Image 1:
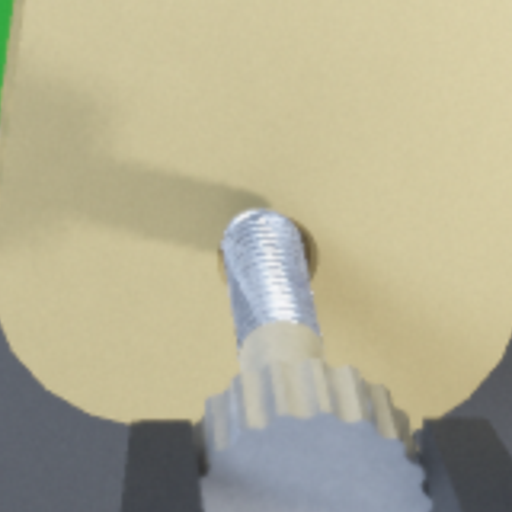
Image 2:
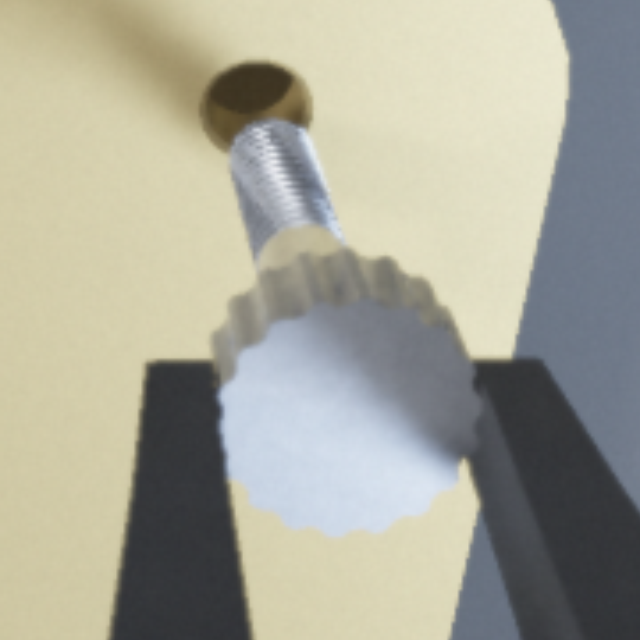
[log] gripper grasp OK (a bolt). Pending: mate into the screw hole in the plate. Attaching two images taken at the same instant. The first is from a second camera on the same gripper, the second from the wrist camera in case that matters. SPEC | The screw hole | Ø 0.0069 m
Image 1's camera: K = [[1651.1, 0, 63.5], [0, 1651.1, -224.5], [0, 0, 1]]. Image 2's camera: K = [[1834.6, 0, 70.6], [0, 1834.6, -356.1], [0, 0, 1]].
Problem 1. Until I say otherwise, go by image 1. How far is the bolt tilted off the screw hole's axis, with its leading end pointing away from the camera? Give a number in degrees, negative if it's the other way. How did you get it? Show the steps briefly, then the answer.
If it were straight, the bolt would be seen about 32° from end-on
It's seen about 34° from end-on
Its tail end leans 34 - 32 = 2° further from the camera, so its leading end points nearer to the camera
So: -2
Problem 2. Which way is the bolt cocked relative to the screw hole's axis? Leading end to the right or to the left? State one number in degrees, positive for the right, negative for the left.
+2
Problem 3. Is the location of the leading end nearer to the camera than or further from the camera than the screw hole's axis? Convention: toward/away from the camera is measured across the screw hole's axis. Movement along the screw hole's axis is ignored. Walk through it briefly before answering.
Image 1: leading end at (261, 240), screw hole at (267, 259)
Image 2: leading end at (270, 156), screw hole at (256, 110)
Let g be the gap along the axis, d the offset away from image 1's camera, and s the offset to the right in image 1
s ≈ -0.2 mm
In image 1 it looks -1.4 mm out along the axis: 0.53 g + 0.85 d = -1.4
In image 2 it looks 3.2 mm out along the axis: 0.5 g - 0.87 d + 0.02 s = 3.2
Solving: g = 1.7 mm, d = -2.7 mm
So: Nearer
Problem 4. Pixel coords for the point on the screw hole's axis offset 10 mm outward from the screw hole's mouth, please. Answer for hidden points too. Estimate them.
(286, 335)
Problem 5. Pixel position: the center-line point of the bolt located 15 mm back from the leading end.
(283, 367)
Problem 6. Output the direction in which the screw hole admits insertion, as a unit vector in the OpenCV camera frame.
[-0.02, -0.26, 0.97]
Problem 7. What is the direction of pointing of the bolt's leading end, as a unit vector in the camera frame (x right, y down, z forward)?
[0.01, -0.30, 0.95]
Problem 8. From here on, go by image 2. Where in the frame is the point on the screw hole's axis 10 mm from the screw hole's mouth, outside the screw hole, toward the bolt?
(274, 189)
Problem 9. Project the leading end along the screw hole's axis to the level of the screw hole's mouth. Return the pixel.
(267, 143)
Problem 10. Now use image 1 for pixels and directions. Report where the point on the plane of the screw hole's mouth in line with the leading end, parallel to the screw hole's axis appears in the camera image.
(258, 229)
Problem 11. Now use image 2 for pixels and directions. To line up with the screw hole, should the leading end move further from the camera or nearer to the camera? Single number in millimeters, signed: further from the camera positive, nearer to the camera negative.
-2.7
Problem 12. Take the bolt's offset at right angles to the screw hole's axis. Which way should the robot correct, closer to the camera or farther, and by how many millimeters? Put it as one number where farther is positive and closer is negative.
-2.7 mm
